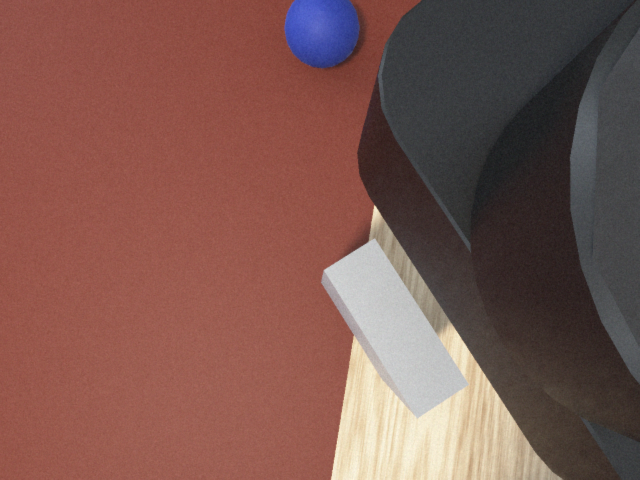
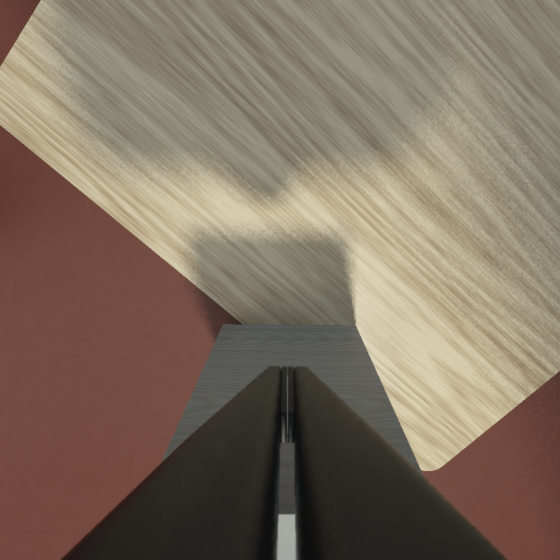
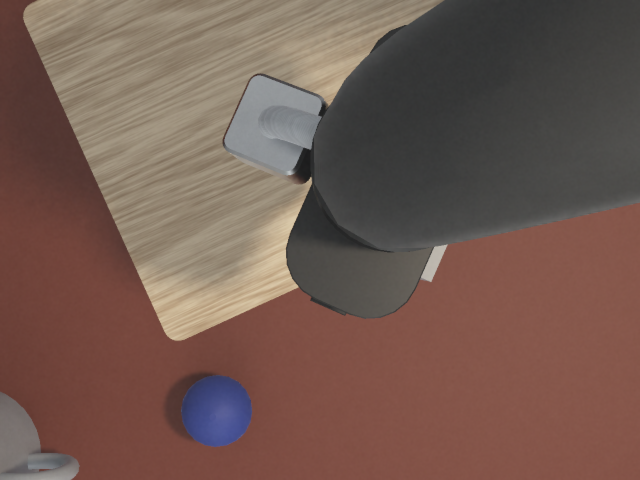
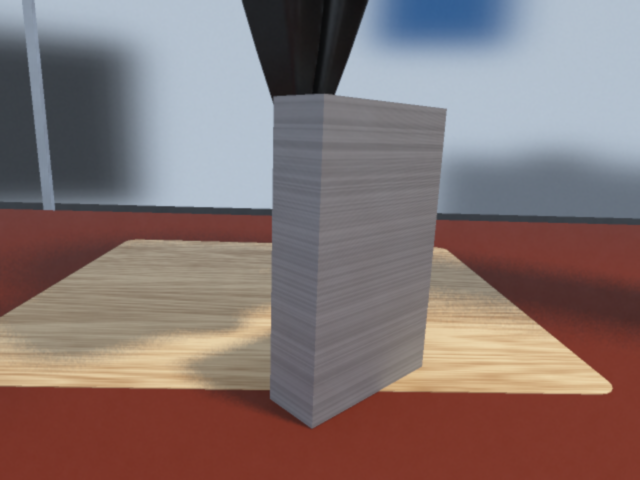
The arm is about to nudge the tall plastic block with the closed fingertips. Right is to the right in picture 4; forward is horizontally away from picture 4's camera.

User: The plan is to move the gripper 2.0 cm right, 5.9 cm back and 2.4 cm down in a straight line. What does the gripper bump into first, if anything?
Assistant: The tall plastic block
